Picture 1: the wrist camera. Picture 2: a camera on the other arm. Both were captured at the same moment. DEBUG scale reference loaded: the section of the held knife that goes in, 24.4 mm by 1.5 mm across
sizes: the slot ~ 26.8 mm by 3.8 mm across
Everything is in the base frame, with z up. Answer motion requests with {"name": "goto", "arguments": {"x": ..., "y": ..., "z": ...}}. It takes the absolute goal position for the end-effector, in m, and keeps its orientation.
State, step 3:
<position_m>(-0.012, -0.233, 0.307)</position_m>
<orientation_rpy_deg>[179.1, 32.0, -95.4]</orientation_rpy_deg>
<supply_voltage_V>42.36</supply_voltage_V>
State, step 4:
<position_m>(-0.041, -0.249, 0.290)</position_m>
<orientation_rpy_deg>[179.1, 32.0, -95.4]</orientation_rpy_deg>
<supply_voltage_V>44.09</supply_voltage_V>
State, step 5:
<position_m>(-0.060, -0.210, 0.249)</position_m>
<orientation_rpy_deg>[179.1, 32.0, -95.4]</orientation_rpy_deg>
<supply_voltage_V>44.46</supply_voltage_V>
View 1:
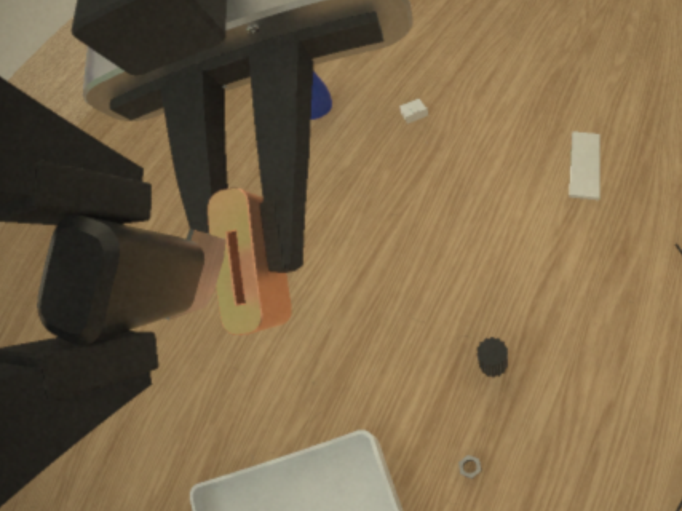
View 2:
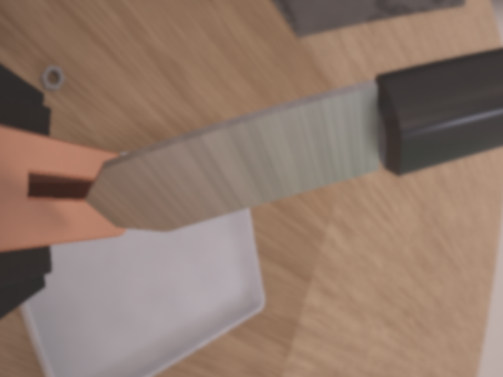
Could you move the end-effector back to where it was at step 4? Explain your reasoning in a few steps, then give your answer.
Now at (-0.060, -0.210, 0.249)
Move by (0.019, -0.039, 0.041)
x: -0.060 + 0.019 = -0.041
y: -0.210 - 0.039 = -0.249
z: 0.249 + 0.041 = 0.290
Answer: {"name": "goto", "arguments": {"x": -0.041, "y": -0.249, "z": 0.290}}
